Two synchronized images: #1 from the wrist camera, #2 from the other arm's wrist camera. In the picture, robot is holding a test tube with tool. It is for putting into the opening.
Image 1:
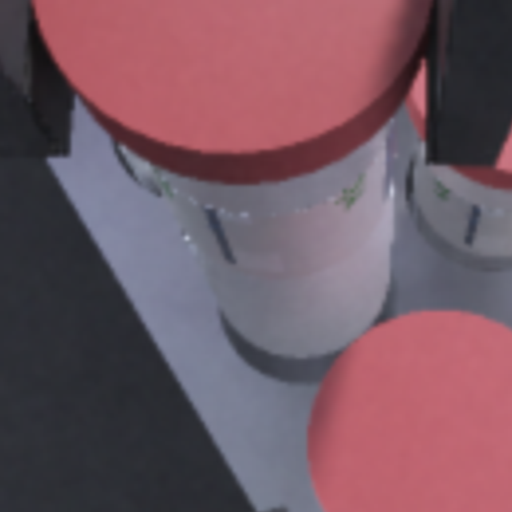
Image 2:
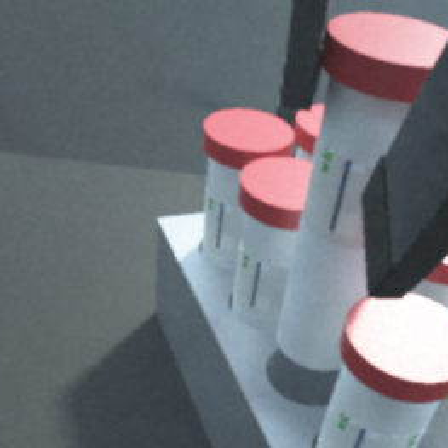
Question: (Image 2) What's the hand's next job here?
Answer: It's lined up and straight, so slide it straight in.
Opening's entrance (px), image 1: [307, 297]
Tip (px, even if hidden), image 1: [302, 273]
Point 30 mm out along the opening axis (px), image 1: [297, 249]
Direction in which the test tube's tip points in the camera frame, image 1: [-0.08, 0.26, 0.96]
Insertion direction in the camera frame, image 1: [-0.08, 0.26, 0.96]
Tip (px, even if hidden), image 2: [317, 342]
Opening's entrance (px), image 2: [308, 373]
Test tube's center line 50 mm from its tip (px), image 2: [350, 220]
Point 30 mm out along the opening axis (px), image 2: [325, 312]
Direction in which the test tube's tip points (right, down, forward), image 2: [-0.12, 0.70, 0.70]
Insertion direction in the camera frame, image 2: [-0.12, 0.71, 0.70]
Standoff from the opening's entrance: 15.9 mm
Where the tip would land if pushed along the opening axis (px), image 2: [308, 373]
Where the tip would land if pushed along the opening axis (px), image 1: [307, 297]
